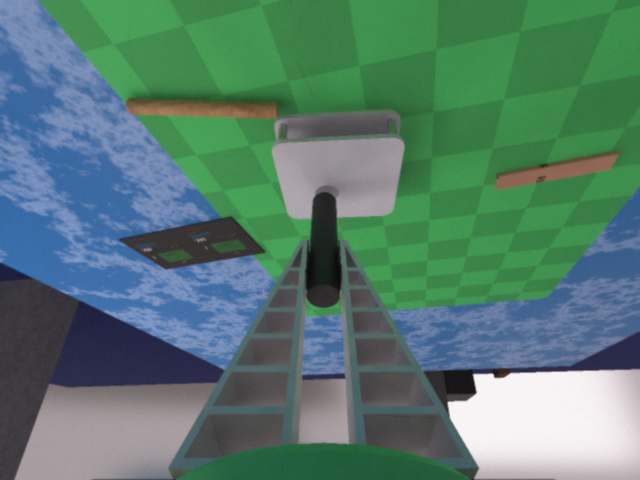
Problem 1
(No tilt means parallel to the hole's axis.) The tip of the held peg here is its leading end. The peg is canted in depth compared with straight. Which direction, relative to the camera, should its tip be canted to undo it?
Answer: Toward the camera
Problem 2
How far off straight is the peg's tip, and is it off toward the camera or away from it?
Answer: 21°, away from the camera
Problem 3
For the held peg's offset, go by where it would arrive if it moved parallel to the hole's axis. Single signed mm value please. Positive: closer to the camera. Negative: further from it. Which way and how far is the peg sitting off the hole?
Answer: 1.5
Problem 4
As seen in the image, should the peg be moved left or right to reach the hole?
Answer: Right
